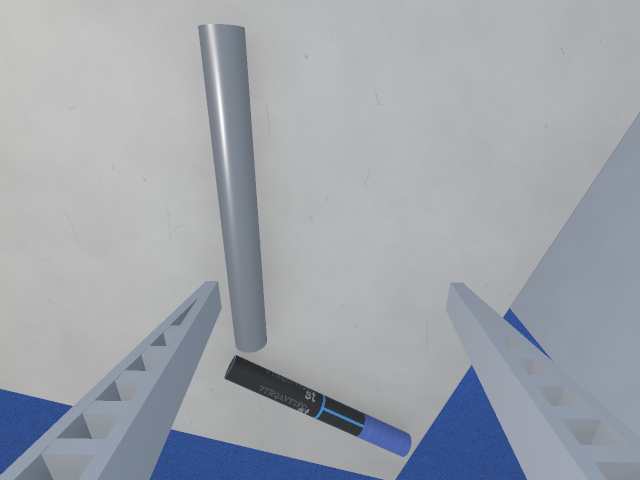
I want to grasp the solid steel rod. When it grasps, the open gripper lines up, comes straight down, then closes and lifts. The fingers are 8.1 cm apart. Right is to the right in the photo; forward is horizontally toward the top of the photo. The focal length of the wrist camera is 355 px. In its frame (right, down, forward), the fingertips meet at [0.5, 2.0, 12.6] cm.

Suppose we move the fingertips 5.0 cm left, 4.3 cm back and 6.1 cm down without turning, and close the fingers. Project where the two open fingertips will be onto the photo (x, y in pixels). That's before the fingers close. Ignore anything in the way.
[169, 299] and [312, 300]

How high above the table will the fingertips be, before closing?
1.7 cm

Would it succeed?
No

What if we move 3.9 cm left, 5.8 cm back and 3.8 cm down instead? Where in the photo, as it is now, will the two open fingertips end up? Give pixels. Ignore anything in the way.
[177, 349] and [332, 351]

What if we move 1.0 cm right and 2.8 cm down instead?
[260, 259] and [450, 260]
